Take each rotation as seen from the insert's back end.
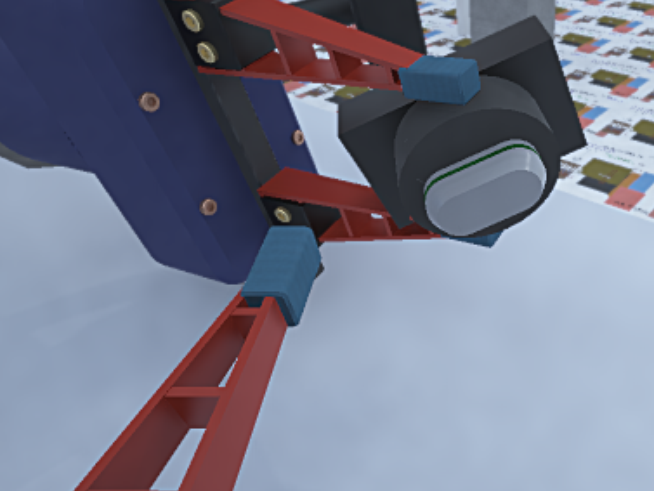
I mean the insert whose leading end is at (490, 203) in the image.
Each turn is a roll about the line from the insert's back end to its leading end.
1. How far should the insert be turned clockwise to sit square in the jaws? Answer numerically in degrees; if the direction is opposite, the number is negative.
-14
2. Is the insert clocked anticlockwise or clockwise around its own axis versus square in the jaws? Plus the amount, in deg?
14° clockwise
